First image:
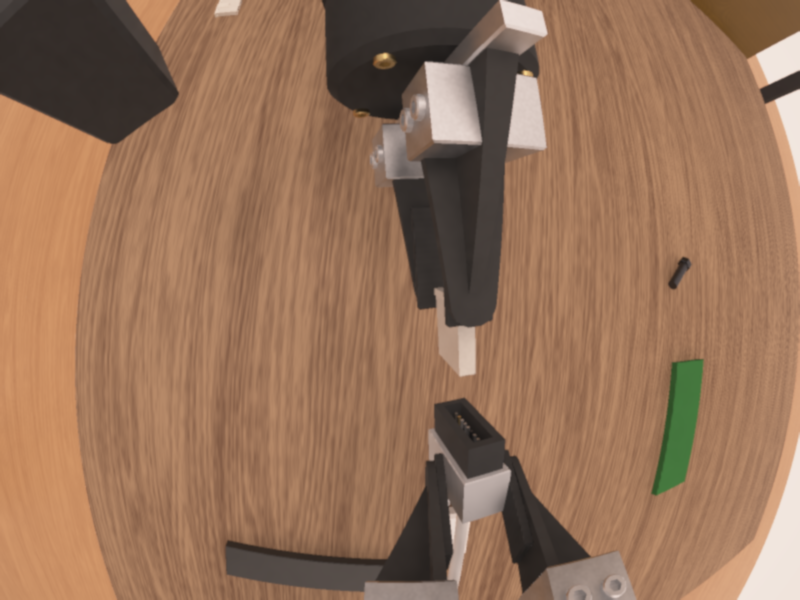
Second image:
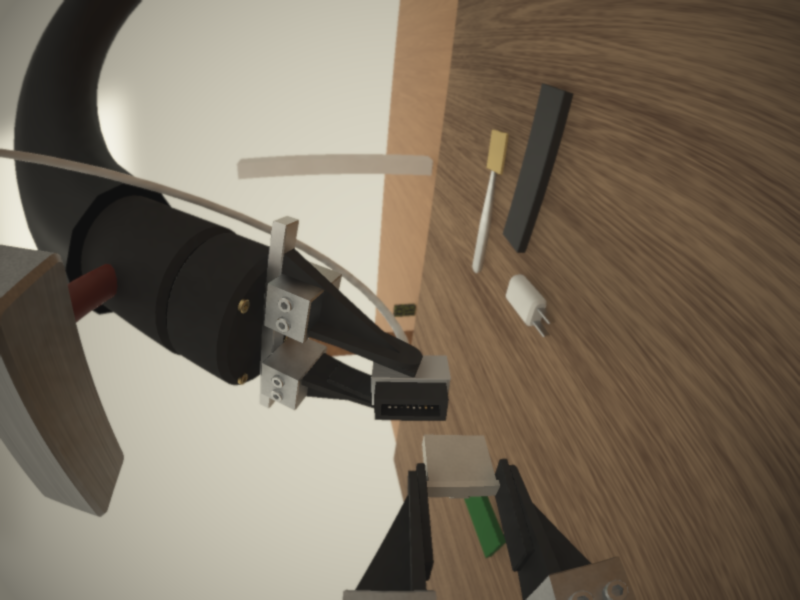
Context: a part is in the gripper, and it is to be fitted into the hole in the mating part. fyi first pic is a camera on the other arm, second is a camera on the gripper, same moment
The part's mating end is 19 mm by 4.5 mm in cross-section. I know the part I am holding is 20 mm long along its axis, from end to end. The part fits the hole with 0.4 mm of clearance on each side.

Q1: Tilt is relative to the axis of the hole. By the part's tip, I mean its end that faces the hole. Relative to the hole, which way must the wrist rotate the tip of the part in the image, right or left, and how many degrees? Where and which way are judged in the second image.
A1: Right, 1.6 degrees

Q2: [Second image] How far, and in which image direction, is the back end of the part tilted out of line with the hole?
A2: 1.6° to the right

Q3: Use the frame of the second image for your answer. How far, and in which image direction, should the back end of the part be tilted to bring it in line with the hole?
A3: 1.6° to the left

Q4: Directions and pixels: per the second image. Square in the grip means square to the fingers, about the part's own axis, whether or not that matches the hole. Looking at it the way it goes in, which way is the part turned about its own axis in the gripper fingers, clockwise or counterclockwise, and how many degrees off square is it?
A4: 4.3° clockwise

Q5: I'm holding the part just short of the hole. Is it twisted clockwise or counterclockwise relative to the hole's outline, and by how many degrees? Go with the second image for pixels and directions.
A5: Clockwise, 4.3 degrees.

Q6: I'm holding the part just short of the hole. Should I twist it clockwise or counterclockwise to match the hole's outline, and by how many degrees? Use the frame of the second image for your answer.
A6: Counterclockwise, 4.3 degrees.

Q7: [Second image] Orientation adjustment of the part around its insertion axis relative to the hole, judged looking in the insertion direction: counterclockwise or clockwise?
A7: counterclockwise

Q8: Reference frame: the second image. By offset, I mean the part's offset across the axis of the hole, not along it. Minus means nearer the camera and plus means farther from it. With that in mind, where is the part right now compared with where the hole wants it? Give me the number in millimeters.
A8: +4 mm

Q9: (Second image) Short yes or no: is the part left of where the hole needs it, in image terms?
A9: No

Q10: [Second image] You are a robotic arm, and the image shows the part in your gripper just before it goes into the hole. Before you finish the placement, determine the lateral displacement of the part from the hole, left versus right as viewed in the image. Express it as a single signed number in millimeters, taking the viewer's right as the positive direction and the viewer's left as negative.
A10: +13 mm

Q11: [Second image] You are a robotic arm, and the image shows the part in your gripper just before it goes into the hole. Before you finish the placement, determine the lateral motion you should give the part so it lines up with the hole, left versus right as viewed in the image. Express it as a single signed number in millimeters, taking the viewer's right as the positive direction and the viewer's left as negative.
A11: -13 mm
